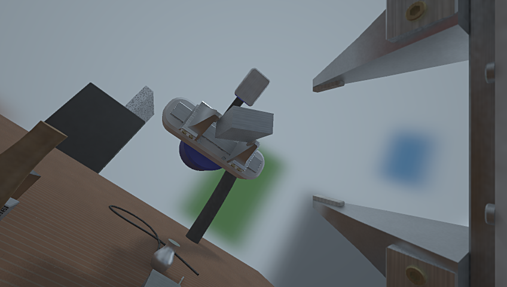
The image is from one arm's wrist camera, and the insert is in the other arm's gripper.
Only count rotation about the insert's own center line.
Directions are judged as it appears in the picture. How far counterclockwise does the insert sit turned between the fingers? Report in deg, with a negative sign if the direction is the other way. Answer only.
28.3

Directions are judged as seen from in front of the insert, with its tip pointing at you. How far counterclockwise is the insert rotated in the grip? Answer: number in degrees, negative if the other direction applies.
28.3
